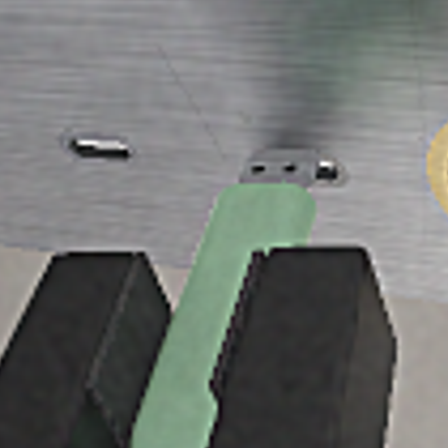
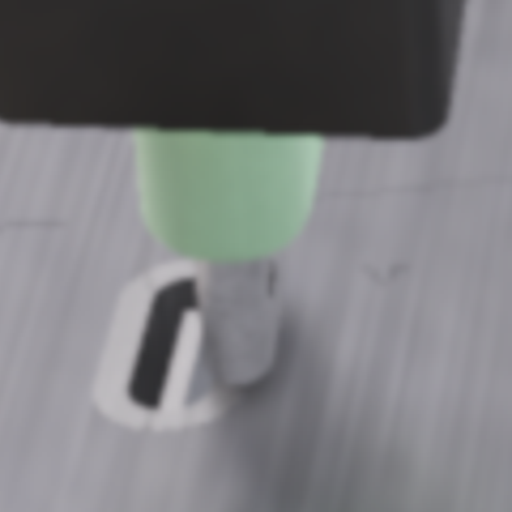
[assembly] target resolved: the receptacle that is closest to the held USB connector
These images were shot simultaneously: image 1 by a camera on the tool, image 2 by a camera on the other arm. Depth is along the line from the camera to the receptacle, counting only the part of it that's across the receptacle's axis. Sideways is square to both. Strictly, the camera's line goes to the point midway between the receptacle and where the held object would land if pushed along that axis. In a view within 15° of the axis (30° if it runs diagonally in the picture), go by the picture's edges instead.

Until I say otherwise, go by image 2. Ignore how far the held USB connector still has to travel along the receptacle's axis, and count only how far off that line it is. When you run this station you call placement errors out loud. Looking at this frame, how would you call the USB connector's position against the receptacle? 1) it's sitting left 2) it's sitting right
2

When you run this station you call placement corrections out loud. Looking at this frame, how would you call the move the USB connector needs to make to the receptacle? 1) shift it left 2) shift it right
1

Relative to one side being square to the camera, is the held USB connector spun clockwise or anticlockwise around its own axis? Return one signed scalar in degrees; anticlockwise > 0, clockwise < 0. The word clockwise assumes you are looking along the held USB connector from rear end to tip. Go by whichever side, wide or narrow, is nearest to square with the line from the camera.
-10

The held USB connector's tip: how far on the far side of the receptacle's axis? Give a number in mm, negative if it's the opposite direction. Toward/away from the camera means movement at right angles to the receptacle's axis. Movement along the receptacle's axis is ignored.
+0.4

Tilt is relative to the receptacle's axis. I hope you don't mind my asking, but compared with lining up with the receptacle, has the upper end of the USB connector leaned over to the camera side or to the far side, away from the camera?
Camera side

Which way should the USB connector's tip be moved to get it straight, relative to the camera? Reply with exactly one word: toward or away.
toward

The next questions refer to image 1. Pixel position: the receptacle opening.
(301, 167)

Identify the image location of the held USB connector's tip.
(284, 156)

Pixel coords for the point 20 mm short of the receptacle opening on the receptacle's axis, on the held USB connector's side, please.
(227, 312)

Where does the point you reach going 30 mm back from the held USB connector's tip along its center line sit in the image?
(209, 377)

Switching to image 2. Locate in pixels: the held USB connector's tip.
(248, 310)

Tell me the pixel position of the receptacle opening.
(181, 343)

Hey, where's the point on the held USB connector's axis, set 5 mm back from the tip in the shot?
(240, 207)

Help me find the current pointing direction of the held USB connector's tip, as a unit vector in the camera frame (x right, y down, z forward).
[0.07, 0.75, 0.66]

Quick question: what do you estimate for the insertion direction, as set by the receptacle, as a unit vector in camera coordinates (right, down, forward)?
[0.10, 0.85, 0.52]

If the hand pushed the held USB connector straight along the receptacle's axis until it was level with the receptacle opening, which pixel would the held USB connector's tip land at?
(250, 328)

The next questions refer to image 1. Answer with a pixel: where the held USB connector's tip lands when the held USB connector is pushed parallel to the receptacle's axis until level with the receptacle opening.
(287, 151)
